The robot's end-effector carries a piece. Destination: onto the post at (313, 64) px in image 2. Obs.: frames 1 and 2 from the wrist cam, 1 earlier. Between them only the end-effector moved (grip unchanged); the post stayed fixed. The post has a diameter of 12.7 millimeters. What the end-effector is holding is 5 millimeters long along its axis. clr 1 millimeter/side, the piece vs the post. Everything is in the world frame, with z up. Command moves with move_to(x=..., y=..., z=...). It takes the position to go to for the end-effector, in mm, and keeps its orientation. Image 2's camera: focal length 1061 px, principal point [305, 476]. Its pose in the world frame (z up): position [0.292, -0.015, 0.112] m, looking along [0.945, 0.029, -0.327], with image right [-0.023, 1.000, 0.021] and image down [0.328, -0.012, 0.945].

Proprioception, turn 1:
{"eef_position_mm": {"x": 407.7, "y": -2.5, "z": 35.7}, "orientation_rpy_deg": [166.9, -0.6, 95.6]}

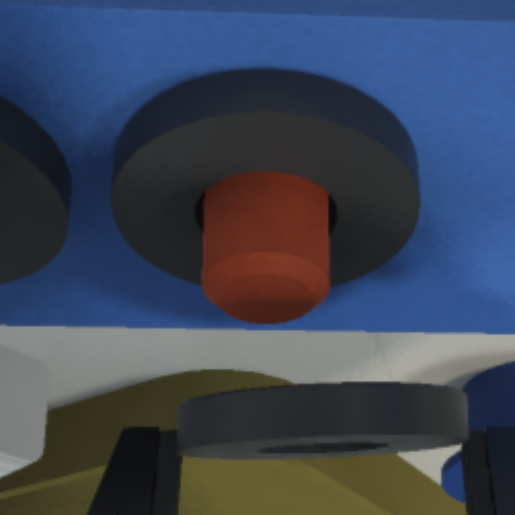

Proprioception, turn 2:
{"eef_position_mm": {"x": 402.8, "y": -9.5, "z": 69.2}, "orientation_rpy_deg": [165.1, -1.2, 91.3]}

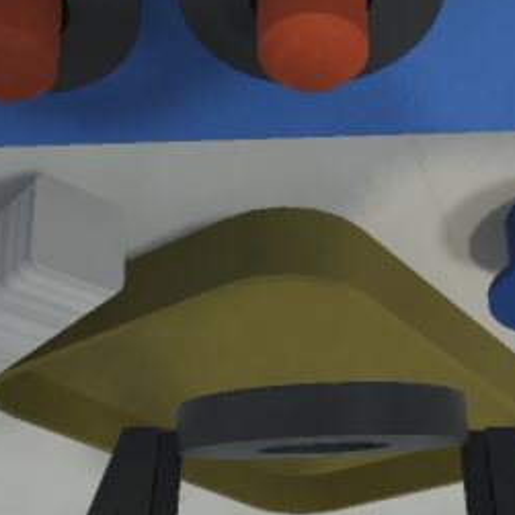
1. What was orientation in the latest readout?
[165.1, -1.2, 91.3]
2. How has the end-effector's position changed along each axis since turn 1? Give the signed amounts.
{"x": -4.9, "y": -7.0, "z": 33.5}
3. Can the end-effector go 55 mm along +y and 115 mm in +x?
move_to(x=517.8, y=45.5, z=69.2)
